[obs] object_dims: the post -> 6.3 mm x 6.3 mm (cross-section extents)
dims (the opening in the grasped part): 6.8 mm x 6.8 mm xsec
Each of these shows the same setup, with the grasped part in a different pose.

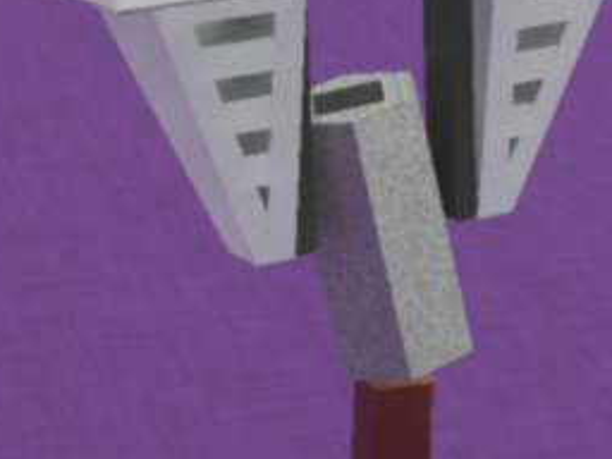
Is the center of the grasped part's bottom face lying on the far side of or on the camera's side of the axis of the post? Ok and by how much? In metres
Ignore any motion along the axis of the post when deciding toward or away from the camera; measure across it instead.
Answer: 0.0023 m to the camera's side
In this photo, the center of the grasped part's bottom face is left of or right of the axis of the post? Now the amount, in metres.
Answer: 0.0011 m right
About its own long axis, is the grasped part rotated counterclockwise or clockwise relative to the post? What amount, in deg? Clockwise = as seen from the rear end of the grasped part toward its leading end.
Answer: 15° clockwise
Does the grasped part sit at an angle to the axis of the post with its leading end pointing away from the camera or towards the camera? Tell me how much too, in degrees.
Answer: 1° towards
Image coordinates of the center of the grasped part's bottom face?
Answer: [406, 352]

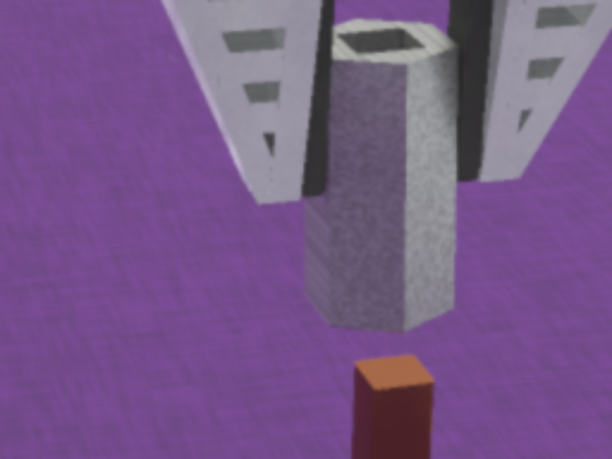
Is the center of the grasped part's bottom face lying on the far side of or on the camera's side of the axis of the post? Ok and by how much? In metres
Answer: 0.0024 m to the camera's side
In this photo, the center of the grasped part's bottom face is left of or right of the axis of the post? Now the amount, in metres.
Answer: 0.0017 m left
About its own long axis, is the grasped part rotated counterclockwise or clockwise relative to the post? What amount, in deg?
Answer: 1° clockwise
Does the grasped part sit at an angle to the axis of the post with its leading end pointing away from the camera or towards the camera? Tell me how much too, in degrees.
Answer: 1° towards
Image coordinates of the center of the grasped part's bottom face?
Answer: [379, 304]
